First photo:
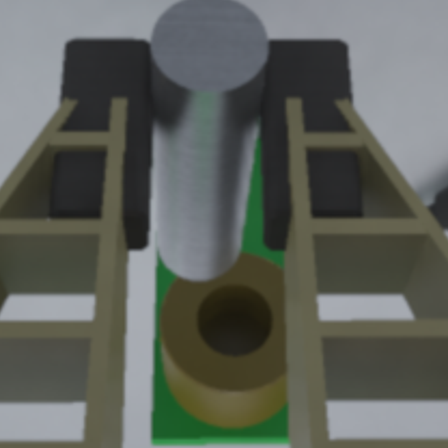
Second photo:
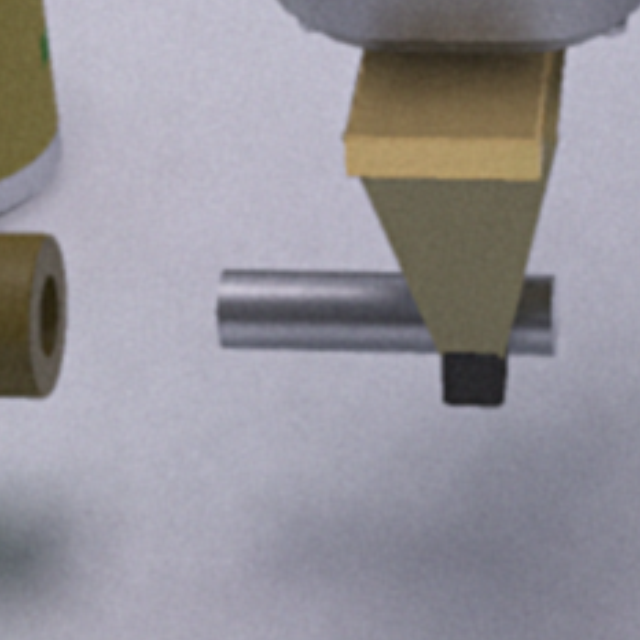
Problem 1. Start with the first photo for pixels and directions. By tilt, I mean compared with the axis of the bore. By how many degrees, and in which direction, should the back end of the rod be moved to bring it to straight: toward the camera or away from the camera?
1.7°, away from the camera

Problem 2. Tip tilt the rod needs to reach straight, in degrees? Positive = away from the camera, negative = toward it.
-1.7°

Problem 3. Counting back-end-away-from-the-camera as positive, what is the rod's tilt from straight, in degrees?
-1.7 degrees

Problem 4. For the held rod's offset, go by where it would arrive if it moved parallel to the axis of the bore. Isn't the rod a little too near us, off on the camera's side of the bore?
No

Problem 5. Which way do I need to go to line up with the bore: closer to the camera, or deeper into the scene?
Closer to the camera.

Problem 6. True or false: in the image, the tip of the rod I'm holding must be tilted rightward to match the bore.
True

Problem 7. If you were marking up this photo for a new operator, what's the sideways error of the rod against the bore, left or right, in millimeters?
Left, 5.9 mm
